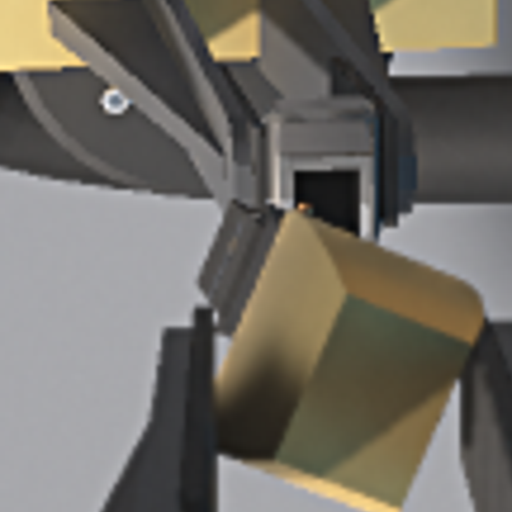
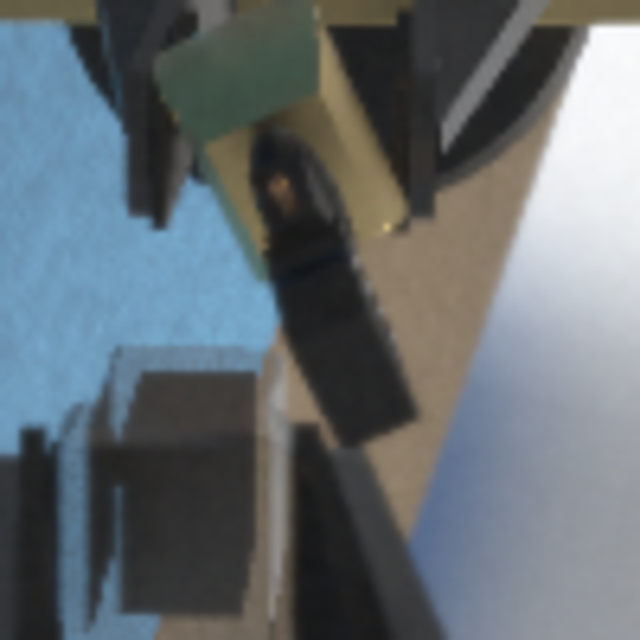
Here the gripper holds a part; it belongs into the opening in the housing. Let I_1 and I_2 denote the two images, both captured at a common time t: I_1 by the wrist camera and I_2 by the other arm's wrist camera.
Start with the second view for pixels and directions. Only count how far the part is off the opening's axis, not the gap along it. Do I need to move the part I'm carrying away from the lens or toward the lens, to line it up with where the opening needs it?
I need to move it away from the lens.
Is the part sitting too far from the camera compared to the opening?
No
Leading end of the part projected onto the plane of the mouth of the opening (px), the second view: (350, 447)
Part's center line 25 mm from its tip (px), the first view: (276, 292)
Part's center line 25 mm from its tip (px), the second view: (317, 258)
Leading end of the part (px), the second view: (355, 383)
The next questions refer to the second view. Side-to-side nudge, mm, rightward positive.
-10.0 mm
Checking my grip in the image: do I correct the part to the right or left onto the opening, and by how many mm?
Left, 10.0 mm
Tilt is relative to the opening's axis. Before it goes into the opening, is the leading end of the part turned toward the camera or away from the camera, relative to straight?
away
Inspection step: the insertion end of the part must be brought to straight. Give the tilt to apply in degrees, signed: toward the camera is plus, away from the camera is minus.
5°
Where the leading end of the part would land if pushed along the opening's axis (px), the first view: (239, 214)
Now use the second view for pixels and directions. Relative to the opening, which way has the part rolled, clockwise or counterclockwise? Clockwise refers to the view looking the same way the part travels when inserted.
Clockwise
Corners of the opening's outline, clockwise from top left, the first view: (292, 170), (360, 168), (361, 263), (294, 265)
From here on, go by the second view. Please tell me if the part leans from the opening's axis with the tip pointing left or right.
Right
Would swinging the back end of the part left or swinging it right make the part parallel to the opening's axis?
Right
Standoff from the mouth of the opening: 14.7 mm
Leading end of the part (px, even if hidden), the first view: (239, 250)
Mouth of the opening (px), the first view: (327, 217)
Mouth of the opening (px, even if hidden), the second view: (198, 451)
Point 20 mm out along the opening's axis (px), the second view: (219, 366)
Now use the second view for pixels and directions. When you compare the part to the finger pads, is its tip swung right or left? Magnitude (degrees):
8 deg right
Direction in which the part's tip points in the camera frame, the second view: [0.03, 0.37, -0.93]
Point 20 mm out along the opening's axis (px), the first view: (335, 267)
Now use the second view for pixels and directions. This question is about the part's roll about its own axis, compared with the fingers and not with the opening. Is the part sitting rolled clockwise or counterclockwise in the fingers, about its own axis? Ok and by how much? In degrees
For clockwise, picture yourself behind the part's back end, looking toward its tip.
25 deg clockwise
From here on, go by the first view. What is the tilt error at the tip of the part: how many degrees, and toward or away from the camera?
6° away from the camera
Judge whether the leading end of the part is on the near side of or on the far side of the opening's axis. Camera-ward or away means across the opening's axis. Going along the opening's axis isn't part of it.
Near side
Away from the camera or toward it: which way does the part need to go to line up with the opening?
away
